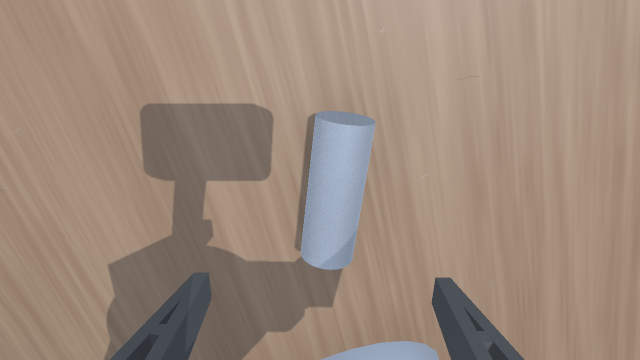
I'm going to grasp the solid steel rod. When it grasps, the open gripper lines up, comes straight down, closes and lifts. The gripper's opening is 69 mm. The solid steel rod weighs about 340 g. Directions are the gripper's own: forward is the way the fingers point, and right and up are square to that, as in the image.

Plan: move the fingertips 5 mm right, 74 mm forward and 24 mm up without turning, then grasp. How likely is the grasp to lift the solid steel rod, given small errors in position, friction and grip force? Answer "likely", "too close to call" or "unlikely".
likely
